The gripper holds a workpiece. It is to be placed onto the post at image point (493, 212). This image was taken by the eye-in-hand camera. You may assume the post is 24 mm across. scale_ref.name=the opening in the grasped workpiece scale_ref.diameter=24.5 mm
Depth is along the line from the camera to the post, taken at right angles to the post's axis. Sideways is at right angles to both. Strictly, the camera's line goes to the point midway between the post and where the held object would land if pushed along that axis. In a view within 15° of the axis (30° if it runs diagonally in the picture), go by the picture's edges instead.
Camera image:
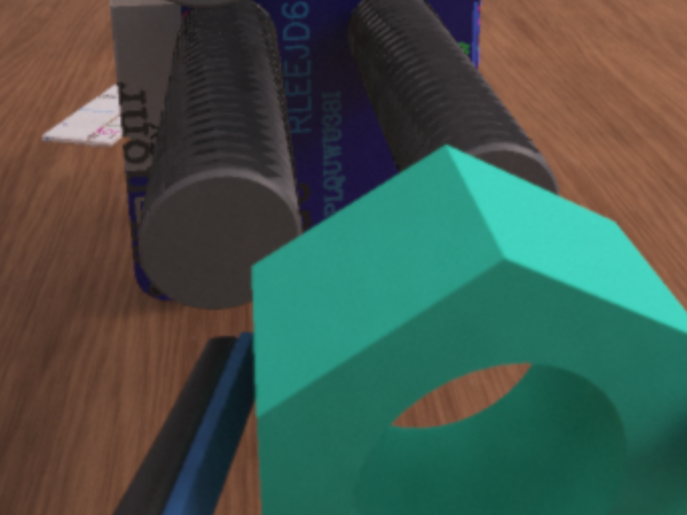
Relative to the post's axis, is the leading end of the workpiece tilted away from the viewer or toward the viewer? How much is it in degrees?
0°
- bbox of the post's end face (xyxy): [426, 150, 557, 273]
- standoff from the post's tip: 38.7 mm
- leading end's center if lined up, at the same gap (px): [587, 383]
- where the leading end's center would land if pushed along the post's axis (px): [382, 166]
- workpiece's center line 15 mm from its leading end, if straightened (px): [477, 438]
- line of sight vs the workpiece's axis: 40°
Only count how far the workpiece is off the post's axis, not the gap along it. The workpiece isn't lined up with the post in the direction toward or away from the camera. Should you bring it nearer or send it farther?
Farther
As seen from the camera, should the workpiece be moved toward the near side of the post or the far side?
far
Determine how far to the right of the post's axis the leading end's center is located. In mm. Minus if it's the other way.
-12.4
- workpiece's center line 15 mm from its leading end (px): [477, 438]
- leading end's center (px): [440, 332]
